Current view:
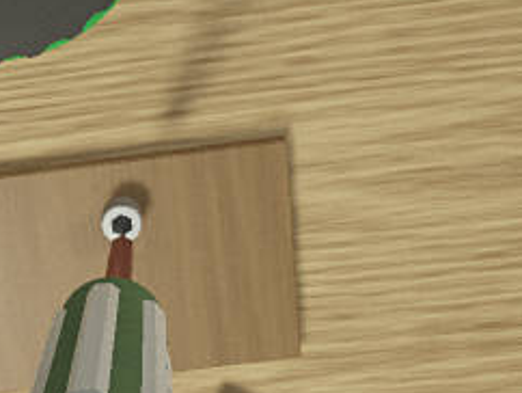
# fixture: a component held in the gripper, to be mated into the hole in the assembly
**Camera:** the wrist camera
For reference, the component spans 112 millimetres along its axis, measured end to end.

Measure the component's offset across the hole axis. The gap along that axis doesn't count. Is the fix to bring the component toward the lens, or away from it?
Away from the lens, 2.5 mm.
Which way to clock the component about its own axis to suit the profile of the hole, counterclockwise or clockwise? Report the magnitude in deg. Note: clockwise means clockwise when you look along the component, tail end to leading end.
Counterclockwise, 7°
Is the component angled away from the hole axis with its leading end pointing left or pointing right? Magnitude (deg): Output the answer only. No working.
Right, 3°
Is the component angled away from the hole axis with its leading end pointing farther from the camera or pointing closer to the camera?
Farther
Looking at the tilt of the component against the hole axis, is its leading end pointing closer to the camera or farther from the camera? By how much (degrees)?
Farther, 6°
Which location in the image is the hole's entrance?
(121, 225)
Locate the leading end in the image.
(122, 245)
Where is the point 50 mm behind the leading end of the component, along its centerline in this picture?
(113, 315)
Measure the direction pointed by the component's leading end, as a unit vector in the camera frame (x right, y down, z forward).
[0.05, -0.23, 0.97]
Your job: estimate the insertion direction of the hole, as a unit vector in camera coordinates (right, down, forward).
[0.00, -0.32, 0.95]
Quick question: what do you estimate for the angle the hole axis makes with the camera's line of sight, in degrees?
20°
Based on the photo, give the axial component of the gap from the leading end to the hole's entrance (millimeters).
21.8 mm
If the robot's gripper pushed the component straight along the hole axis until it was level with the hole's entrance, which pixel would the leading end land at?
(120, 216)
